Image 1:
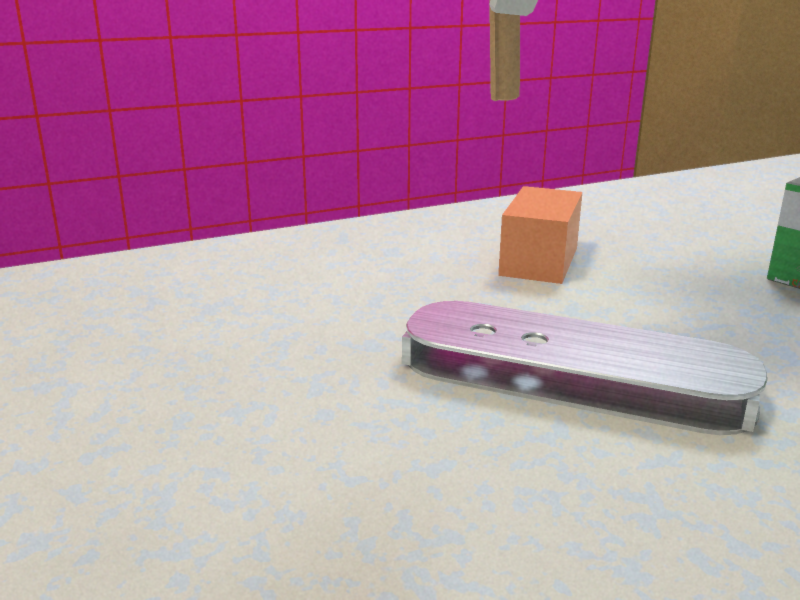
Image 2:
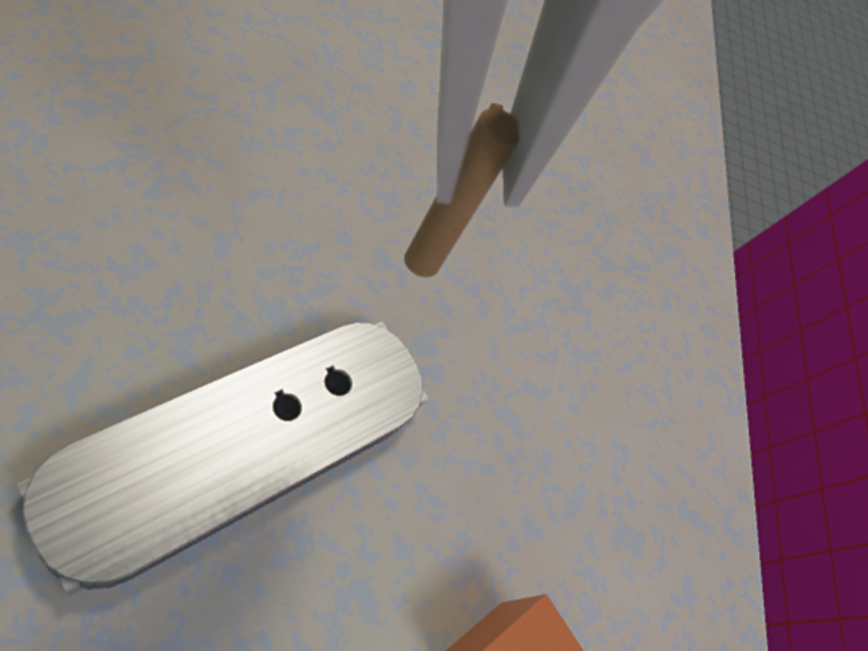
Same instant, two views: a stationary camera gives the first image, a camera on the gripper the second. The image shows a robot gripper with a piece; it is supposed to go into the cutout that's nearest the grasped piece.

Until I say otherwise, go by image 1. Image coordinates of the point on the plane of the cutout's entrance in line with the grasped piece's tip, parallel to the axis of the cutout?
(492, 330)

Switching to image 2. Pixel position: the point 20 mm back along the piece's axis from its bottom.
(458, 198)

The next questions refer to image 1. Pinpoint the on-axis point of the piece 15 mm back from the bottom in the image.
(505, 42)

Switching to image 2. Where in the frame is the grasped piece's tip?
(421, 263)

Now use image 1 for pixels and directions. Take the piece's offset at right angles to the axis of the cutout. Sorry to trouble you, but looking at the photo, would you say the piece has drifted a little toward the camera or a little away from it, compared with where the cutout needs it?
toward

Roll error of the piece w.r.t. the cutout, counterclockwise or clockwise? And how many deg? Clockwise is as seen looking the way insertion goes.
32° clockwise

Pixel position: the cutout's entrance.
(483, 329)

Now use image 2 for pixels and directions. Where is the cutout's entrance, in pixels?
(338, 382)

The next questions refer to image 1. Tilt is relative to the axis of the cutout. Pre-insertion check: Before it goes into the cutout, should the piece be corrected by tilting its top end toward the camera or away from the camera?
Its top end should be tilted 5° away from the camera.

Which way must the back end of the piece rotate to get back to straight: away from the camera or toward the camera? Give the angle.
Away from the camera, 5°

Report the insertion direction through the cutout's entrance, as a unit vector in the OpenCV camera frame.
[-0.01, 0.92, 0.40]

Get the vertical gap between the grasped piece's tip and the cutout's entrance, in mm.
73

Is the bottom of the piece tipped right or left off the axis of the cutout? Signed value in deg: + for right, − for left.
+4

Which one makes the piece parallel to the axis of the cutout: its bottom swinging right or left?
Left

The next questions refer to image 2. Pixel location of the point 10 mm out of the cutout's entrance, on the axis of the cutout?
(347, 370)

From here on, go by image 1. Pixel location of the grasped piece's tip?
(506, 97)

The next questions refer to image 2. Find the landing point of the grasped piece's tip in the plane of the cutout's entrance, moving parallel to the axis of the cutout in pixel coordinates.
(329, 387)

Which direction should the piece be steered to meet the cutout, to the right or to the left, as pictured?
It should be steered to the right.

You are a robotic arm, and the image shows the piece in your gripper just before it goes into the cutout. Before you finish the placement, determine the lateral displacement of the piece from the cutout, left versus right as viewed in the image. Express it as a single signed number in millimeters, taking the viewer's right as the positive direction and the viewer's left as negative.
-2 mm

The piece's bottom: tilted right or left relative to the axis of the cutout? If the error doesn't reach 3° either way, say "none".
none

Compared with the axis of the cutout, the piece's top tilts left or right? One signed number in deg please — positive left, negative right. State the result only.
+1
